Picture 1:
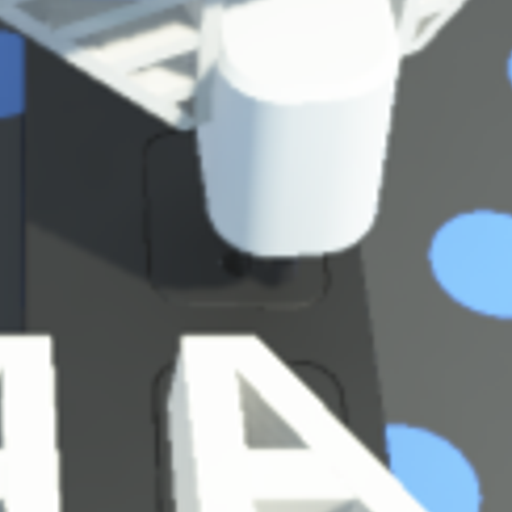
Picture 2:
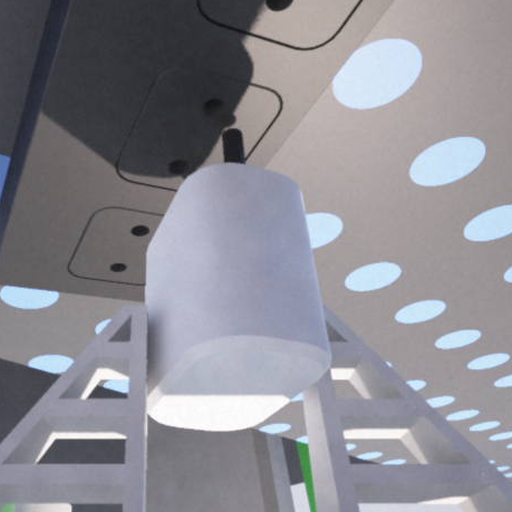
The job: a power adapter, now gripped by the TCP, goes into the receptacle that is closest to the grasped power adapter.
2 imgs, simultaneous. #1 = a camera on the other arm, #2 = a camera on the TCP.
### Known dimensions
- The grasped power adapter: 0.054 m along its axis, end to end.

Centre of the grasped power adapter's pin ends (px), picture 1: [275, 225]
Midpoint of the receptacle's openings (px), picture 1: [233, 215]
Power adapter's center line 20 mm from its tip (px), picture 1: [281, 146]
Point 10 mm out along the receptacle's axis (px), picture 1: [240, 177]
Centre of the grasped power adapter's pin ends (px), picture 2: [214, 163]
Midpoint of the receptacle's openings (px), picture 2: [195, 139]
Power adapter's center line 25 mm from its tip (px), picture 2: [221, 254]
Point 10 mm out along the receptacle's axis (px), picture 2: [200, 173]
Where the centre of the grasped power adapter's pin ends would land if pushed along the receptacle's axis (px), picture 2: [213, 155]
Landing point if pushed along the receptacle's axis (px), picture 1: [273, 234]
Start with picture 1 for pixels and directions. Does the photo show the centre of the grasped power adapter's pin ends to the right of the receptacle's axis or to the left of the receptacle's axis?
Right
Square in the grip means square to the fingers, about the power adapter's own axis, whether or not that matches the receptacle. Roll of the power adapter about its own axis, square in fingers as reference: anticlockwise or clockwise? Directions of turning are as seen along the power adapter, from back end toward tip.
Clockwise
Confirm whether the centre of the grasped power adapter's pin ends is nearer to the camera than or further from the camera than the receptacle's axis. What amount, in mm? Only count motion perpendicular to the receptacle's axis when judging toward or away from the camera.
2.0 mm nearer
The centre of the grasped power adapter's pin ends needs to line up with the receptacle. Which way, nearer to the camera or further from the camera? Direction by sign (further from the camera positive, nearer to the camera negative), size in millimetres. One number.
2.0
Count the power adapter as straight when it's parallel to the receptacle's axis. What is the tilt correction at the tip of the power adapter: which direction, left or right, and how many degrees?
Left, 5°
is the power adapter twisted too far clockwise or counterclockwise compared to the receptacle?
counterclockwise
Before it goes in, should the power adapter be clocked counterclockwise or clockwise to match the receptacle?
clockwise
